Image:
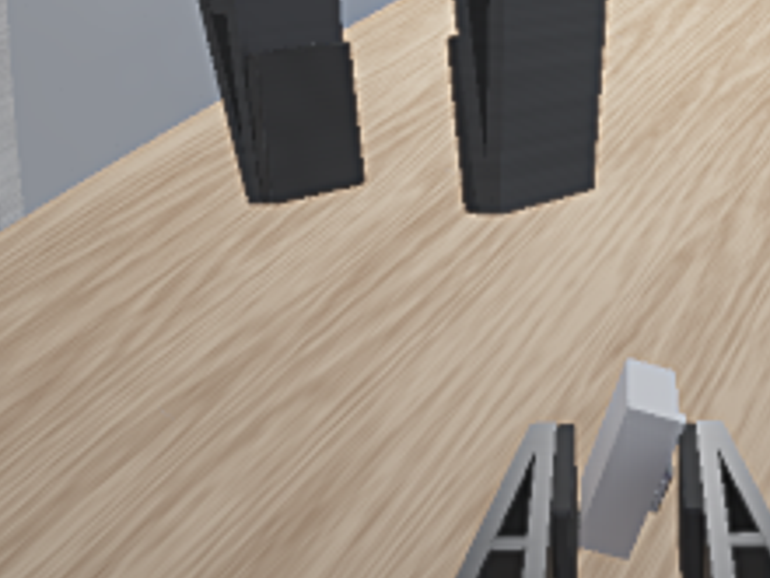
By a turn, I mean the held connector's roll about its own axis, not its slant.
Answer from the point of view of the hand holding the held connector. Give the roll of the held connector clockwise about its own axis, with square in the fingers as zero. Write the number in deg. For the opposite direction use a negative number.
19
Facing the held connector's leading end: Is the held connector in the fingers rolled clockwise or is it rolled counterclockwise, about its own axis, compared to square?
counterclockwise
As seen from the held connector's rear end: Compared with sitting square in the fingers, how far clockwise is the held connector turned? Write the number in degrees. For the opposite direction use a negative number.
19
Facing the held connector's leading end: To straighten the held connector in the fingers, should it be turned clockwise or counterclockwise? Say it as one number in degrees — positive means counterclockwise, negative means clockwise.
-19
